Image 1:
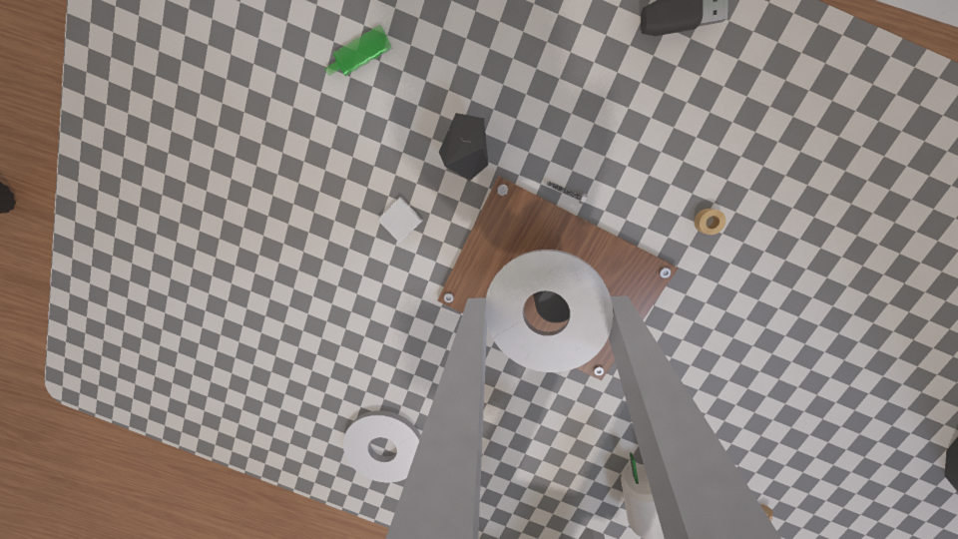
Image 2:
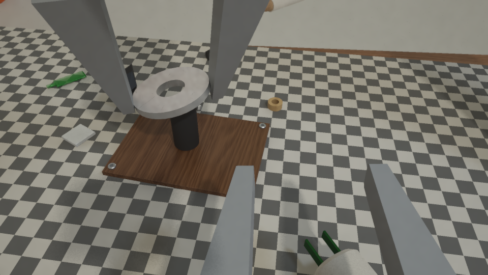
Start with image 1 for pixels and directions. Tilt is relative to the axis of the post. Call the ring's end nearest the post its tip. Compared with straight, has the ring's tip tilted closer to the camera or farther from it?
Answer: Farther from the camera.
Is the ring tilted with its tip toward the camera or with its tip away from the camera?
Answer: It's tilted 7° with its tip away from the camera.
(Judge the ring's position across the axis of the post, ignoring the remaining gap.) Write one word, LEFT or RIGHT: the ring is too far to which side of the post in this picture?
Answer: LEFT
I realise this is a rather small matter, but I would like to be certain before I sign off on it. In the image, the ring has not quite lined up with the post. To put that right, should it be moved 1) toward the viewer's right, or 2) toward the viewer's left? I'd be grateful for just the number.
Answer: 1
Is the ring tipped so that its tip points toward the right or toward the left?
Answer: Its tip points toward the right.
